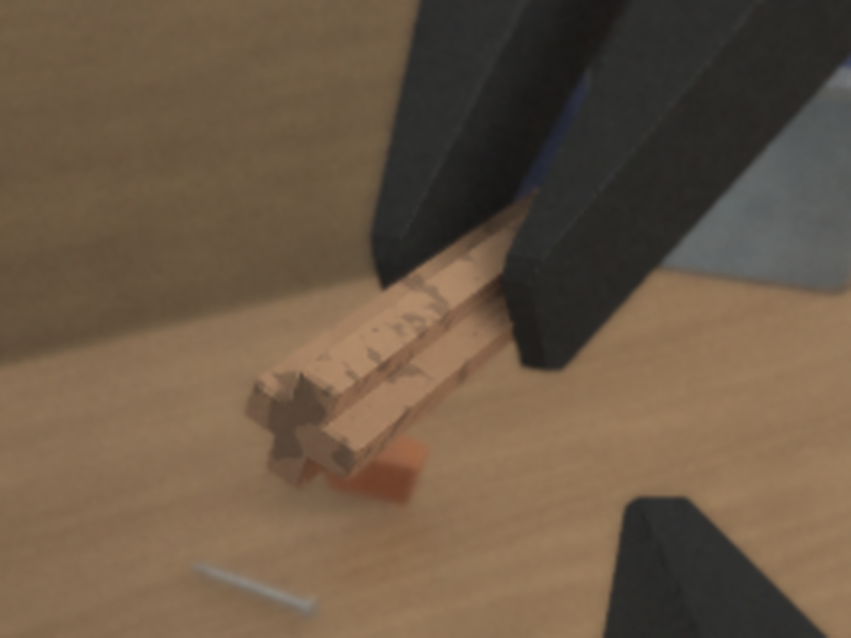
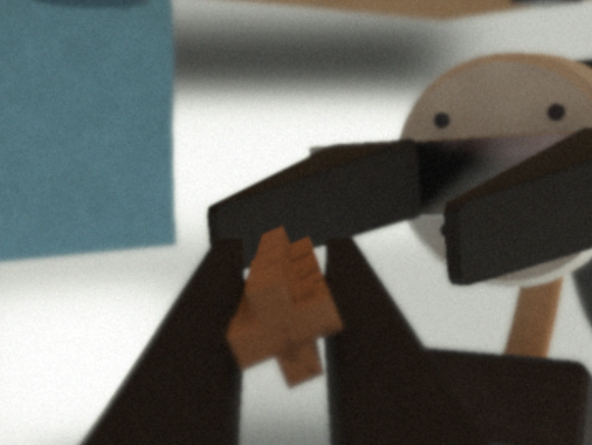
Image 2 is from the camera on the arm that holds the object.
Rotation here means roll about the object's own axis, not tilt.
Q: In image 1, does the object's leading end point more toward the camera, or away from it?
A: Toward
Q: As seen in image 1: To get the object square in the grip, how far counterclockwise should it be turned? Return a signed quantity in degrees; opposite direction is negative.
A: 23
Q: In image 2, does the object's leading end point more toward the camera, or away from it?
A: Away
